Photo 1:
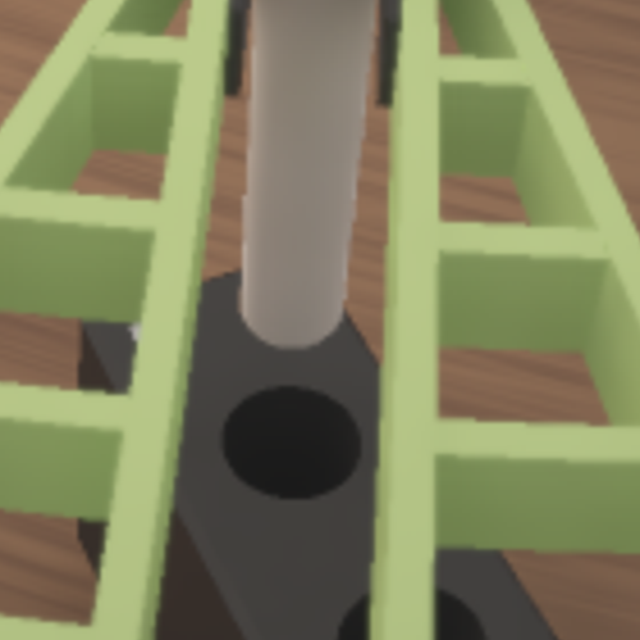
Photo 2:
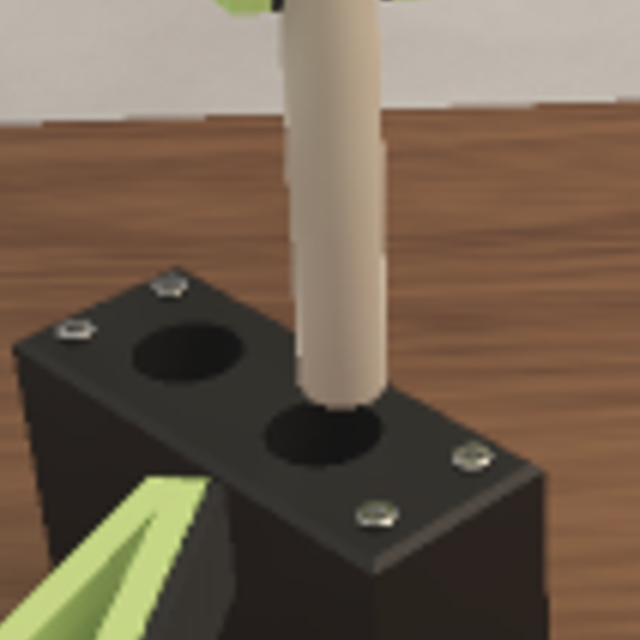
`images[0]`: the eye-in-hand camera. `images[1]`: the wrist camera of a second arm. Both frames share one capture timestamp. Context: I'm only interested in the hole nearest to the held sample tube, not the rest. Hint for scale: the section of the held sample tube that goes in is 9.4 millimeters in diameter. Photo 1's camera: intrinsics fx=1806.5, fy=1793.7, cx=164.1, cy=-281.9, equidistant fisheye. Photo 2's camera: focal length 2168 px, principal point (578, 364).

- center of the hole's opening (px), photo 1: (291, 441)
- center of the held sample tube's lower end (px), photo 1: (290, 312)
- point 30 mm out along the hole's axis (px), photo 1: (324, 240)
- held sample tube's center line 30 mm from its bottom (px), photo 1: (309, 84)
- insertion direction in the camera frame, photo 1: [-0.04, 0.83, 0.55]
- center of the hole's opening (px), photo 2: (323, 432)
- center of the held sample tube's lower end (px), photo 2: (343, 385)
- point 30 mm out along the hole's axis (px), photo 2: (302, 193)
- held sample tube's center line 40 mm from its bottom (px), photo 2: (329, 34)
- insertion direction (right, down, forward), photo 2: [0.01, 0.84, 0.54]
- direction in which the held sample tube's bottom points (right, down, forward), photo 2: [-0.02, 0.85, 0.53]
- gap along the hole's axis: 10.6 mm
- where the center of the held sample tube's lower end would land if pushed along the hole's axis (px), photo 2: (350, 467)
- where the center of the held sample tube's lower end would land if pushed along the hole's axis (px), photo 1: (281, 377)
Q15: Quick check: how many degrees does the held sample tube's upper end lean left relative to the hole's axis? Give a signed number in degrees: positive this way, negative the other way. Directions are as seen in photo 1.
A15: 2
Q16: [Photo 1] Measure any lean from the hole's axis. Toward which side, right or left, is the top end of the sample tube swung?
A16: left
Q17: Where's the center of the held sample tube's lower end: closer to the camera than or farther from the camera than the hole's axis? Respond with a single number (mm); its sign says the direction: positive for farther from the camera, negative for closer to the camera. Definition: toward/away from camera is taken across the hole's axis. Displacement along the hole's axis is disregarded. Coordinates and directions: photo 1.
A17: 7.3
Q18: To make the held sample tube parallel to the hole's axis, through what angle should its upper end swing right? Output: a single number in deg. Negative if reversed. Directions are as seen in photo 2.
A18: -2
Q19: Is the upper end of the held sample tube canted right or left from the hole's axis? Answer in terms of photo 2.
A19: right
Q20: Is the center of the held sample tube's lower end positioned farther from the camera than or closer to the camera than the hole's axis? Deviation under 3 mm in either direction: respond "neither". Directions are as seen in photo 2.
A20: closer
